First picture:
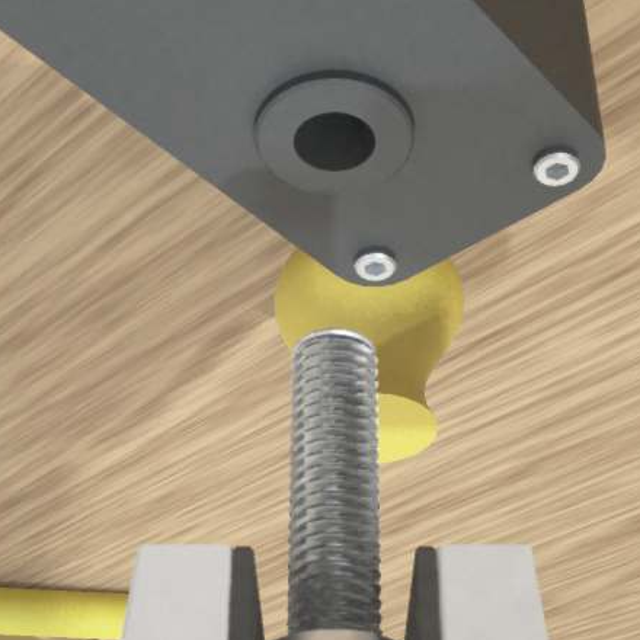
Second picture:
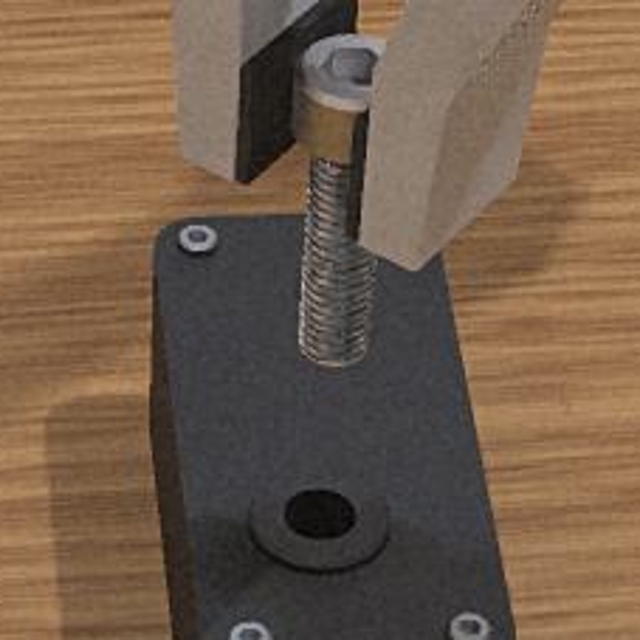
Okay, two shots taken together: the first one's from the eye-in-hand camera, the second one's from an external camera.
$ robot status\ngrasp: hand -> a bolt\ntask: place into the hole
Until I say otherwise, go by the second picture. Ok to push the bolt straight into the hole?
Yes. It's lined up and straight, so guide it straight in.
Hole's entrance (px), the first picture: [334, 142]
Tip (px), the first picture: [334, 351]
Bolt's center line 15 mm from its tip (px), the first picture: [334, 493]
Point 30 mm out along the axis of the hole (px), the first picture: [334, 384]
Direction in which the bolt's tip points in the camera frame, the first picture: [0.00, -0.86, 0.51]
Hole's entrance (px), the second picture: [320, 514]
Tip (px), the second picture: [333, 344]
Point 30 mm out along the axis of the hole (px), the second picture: [335, 318]
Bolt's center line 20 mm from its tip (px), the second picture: [344, 202]
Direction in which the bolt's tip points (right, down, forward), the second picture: [-0.06, 0.65, 0.76]
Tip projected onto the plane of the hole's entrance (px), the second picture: [320, 514]
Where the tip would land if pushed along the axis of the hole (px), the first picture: [334, 142]
